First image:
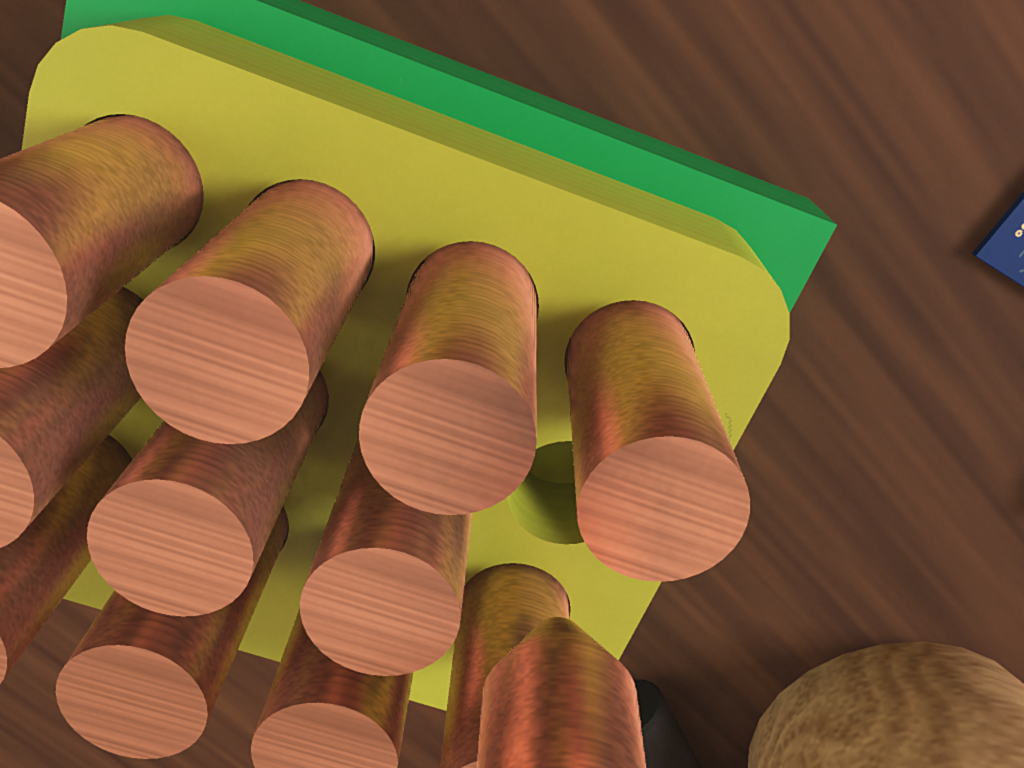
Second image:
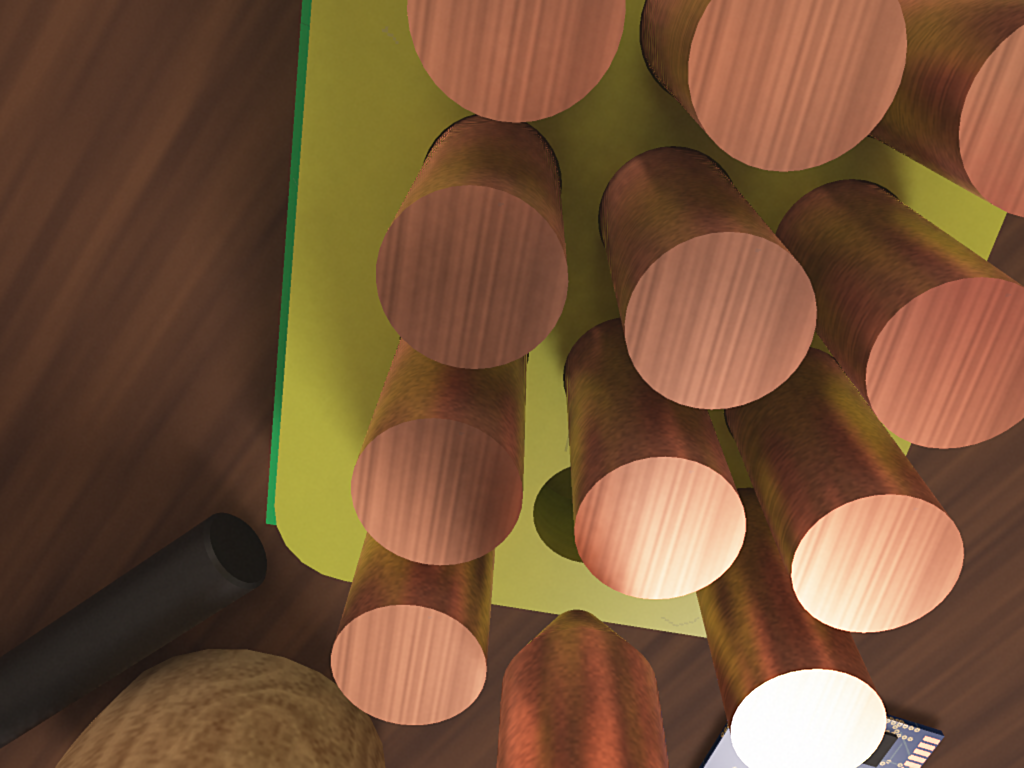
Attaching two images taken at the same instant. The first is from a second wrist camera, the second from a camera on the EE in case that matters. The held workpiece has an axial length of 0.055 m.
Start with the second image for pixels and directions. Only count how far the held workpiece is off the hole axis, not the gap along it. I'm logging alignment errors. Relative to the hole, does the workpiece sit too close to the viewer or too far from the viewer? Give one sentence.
It sits too close to the viewer.
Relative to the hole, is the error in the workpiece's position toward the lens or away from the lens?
Toward the lens
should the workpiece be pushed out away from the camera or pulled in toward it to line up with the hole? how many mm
pushed out away from the camera, 1.7 mm
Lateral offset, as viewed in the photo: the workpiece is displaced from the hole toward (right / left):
Left
